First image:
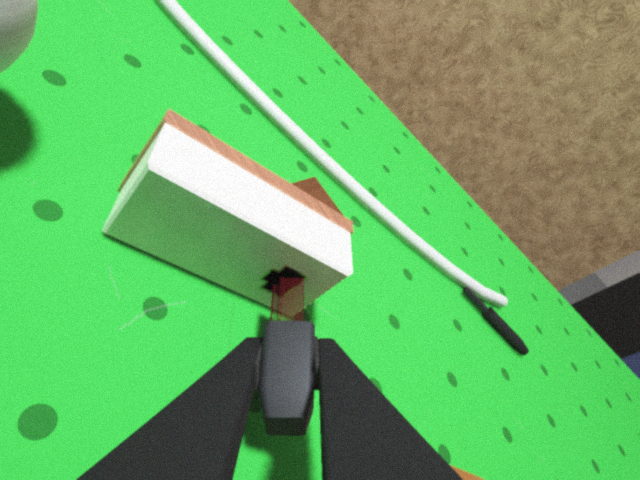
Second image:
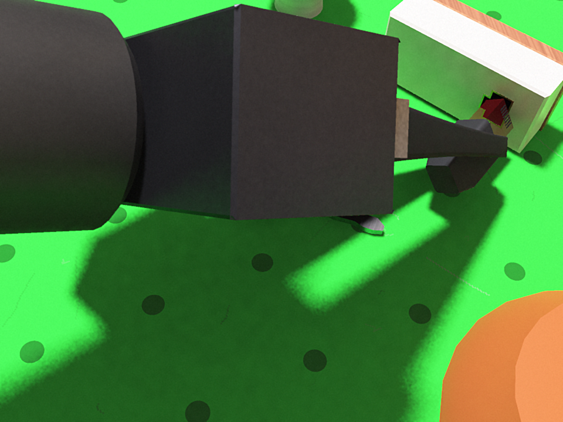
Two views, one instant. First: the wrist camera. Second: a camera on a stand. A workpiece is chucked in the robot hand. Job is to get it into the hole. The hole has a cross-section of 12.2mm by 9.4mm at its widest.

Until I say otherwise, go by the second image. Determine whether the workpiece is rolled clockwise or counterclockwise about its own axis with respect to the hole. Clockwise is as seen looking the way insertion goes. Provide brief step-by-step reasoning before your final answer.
Across its leading end, its midline runs from [495, 98] to [505, 127]
Matched to the hole, that would run from [505, 101] to [495, 124]
So it's rolled about 38° counterclockwise
=> counterclockwise
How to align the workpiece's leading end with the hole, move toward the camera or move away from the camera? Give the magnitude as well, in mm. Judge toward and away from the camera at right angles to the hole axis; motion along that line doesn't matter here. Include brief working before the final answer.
The second image: leading end at [500, 113], hole at [496, 109]
The first image: leading end at [292, 289], hole at [283, 282]
Let g be the gap along the axis, d the offset away from the second image's camera, and s the offset to the right in the second image
s ≈ 1.8 mm
In the second image it looks 0.3 mm out along the axis: 0.68 g + 0.73 d = 0.3
In the first image it looks 2.7 mm across the axis (right is positive): -0.73 d + 0.68 s = 2.7
Solving: g = 2.6 mm, d = -2.0 mm
=> away, 2.0 mm
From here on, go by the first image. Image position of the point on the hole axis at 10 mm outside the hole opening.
[281, 310]
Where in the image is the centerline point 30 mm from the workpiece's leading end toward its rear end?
[287, 389]
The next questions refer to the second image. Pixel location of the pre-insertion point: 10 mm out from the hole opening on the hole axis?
[482, 125]
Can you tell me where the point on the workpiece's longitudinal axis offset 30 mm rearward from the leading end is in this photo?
[456, 163]
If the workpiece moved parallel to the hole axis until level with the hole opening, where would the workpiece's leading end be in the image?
[503, 109]
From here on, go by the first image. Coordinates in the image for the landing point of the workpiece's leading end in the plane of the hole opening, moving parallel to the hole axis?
[292, 282]
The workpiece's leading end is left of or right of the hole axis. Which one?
right
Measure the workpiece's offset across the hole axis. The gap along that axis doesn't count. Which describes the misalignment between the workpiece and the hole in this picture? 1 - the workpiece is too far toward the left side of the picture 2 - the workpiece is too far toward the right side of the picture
2
